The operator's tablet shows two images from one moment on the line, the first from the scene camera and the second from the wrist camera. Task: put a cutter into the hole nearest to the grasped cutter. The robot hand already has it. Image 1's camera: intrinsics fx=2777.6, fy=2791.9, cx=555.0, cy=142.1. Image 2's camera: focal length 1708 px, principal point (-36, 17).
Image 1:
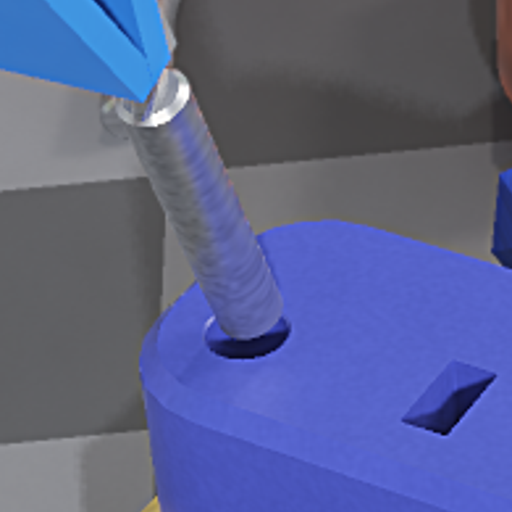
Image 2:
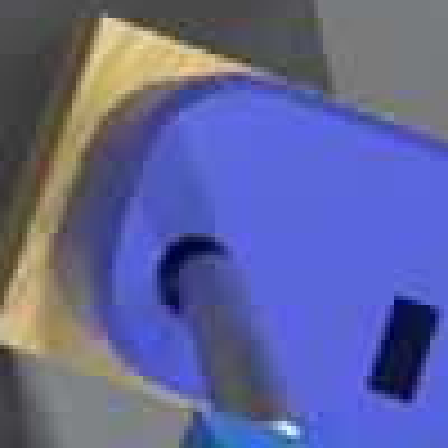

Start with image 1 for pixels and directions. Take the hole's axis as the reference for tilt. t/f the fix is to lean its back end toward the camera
false
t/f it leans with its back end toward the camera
true
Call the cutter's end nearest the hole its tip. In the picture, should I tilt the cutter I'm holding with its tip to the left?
Yes
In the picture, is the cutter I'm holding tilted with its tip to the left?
No
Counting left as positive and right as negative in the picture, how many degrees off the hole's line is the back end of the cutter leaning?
11°
